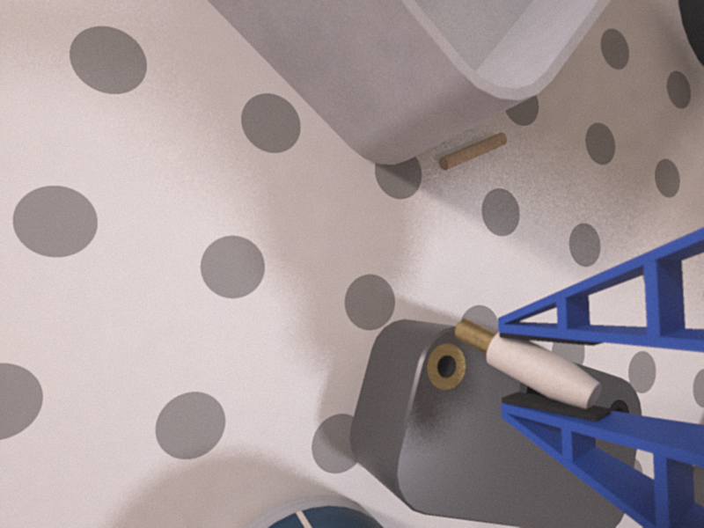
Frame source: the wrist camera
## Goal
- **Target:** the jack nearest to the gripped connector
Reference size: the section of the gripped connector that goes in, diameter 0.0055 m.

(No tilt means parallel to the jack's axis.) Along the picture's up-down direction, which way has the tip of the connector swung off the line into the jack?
Upward

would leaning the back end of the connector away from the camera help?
no

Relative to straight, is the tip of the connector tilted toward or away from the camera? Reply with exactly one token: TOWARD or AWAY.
TOWARD

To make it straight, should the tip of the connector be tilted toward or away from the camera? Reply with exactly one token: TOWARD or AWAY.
AWAY

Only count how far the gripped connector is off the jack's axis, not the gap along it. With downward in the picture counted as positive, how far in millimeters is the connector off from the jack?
-10.3 mm

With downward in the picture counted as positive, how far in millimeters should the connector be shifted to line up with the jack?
+10.3 mm

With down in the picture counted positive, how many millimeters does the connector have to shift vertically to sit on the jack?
10.3 mm

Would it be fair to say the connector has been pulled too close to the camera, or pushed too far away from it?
pulled
